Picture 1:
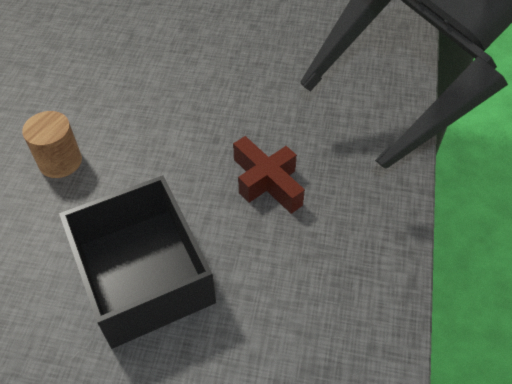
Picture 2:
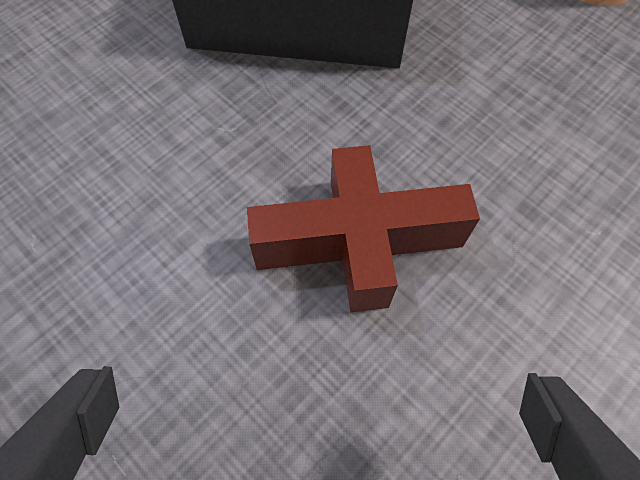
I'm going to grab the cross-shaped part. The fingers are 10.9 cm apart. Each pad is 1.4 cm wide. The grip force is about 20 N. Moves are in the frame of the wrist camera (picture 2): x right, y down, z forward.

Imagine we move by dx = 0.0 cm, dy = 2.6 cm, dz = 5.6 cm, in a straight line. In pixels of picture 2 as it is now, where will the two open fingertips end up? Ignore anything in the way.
(173, 414) and (464, 419)

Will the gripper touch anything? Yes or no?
Yes

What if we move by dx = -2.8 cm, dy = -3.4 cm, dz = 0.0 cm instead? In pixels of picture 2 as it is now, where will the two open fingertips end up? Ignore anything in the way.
(10, 261) and (416, 267)

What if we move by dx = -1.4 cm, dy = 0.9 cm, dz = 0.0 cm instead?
(62, 419) and (469, 425)

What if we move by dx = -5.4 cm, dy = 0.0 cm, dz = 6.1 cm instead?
(37, 342) and (320, 346)

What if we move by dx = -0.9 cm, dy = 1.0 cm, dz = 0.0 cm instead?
(82, 424) and (488, 430)
